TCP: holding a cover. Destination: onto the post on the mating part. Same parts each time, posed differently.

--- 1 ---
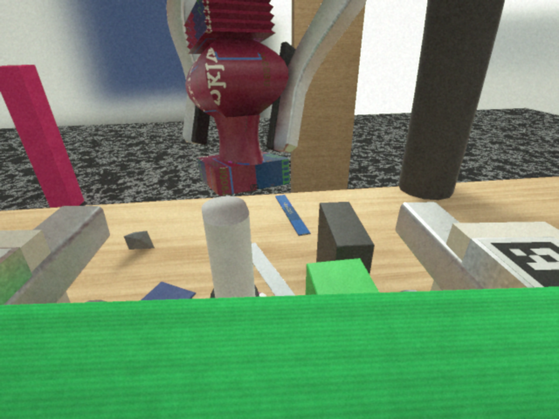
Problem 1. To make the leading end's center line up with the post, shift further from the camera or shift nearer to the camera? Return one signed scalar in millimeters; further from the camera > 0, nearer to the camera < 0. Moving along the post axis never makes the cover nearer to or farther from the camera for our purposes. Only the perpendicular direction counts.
-0.7

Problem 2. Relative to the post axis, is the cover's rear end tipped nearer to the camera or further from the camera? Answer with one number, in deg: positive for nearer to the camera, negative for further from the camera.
-11

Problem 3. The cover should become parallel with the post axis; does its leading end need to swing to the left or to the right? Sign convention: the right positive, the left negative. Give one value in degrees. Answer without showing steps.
-1

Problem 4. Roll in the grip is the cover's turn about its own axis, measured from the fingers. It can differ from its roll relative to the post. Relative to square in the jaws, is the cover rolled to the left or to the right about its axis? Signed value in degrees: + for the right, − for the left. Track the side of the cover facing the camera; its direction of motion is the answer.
-30

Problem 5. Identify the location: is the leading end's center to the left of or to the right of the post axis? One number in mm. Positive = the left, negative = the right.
-7.2
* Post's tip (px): (225, 209)
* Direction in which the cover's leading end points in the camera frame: [0.07, 0.95, 0.31]

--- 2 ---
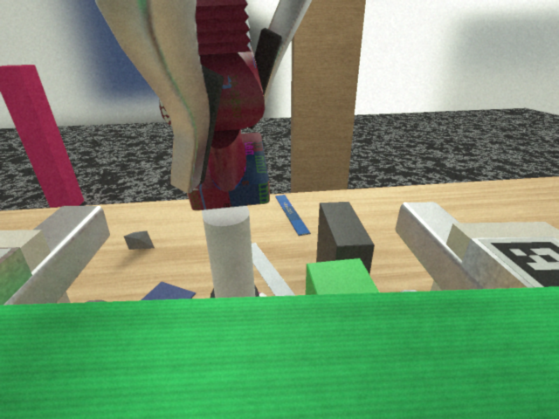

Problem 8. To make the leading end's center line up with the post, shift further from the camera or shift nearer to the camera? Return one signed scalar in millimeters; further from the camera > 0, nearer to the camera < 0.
1.4

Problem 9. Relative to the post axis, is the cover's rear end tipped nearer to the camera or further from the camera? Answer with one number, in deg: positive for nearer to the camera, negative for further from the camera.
14

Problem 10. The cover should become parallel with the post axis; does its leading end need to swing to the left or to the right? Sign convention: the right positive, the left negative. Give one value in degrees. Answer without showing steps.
-3

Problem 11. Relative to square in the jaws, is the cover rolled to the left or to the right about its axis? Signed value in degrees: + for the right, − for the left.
29

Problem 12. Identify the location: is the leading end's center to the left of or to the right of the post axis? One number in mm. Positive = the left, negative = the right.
-3.2
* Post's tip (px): (225, 209)
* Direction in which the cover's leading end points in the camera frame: [0.02, 0.74, 0.67]

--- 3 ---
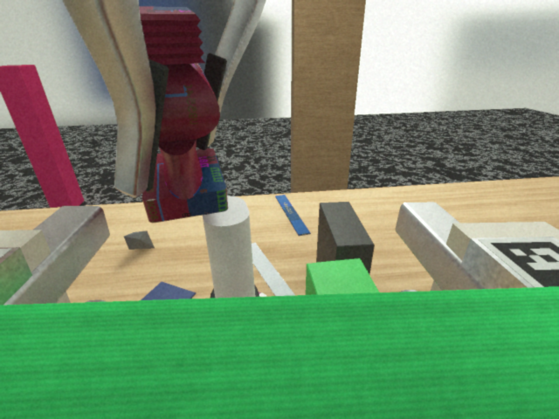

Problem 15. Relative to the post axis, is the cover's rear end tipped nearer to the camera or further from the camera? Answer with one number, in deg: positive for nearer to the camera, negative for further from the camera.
8

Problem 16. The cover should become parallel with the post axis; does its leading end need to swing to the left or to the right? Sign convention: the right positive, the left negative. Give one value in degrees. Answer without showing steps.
0

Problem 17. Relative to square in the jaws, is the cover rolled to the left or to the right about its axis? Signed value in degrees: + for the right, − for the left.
30

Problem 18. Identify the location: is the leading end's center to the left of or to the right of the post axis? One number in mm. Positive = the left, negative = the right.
12.5
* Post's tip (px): (225, 209)
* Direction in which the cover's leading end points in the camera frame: [-0.02, 0.81, 0.59]

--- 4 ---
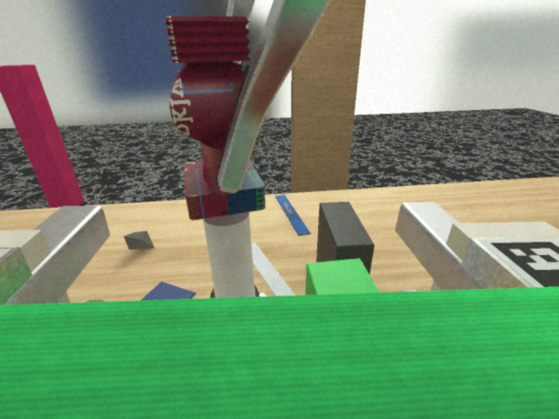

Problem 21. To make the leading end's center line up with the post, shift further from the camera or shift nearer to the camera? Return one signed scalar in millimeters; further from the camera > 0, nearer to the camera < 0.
0.0

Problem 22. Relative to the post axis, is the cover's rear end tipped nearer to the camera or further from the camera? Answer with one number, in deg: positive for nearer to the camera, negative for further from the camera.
0

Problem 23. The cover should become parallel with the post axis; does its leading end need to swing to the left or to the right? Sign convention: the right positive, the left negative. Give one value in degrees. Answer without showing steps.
0

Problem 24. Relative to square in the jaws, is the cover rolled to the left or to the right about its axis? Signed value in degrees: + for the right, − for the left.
0

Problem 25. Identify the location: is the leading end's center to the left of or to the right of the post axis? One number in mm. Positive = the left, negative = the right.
0.0
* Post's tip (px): (225, 209)
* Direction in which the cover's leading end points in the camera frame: [0.02, 0.88, 0.48]

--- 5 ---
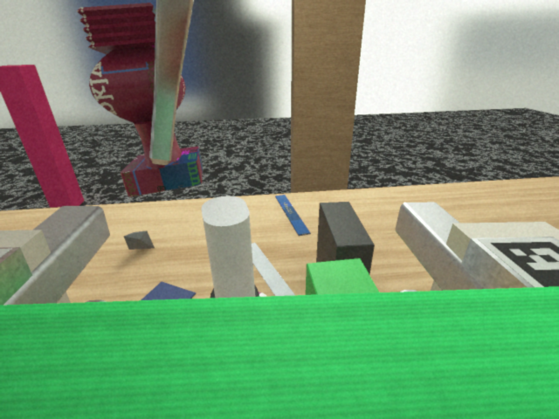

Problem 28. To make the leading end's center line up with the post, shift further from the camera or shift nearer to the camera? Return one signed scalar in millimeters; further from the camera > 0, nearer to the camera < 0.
-15.1

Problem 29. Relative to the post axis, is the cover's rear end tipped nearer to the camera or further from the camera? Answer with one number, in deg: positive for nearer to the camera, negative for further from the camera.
-7

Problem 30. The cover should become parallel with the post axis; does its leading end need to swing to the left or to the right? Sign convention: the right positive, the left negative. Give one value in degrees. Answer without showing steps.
-3

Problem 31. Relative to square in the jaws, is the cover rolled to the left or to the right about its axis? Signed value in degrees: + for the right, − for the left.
-6

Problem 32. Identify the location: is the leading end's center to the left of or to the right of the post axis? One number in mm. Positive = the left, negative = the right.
18.1
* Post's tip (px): (225, 209)
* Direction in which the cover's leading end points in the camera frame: [0.11, 0.92, 0.38]

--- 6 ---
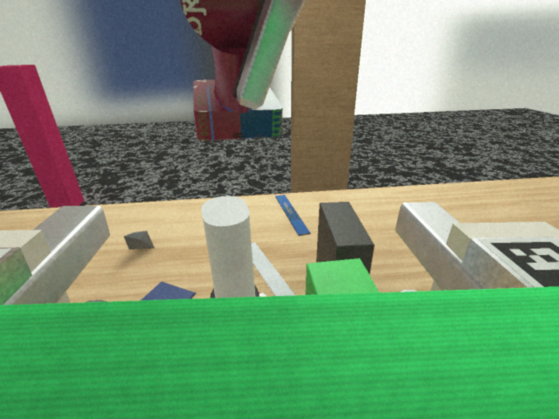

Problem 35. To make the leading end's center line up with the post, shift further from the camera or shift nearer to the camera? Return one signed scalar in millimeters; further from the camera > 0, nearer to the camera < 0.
-1.5

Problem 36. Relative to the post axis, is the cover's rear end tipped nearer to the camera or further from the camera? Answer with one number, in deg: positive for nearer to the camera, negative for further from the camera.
9

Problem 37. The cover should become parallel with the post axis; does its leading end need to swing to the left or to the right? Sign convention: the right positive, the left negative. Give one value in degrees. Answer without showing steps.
2

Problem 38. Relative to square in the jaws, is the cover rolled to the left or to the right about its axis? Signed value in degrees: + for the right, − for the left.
-4

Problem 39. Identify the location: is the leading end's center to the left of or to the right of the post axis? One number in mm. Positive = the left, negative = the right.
-6.7
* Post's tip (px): (225, 209)
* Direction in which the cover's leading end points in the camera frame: [-0.04, 0.80, 0.60]

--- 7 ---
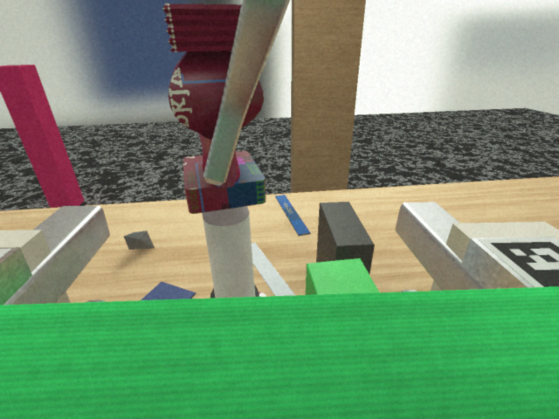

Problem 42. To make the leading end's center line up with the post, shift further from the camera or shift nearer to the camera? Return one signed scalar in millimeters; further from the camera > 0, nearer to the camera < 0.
0.2

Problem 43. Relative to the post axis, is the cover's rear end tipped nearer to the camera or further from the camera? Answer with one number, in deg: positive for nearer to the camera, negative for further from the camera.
0

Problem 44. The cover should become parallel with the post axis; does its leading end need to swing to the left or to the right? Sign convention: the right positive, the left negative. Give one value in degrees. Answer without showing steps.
0

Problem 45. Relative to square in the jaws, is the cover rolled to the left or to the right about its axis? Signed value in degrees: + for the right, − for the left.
9

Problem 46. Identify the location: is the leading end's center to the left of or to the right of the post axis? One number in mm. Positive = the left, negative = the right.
-0.2
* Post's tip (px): (225, 209)
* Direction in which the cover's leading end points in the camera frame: [0.02, 0.88, 0.48]
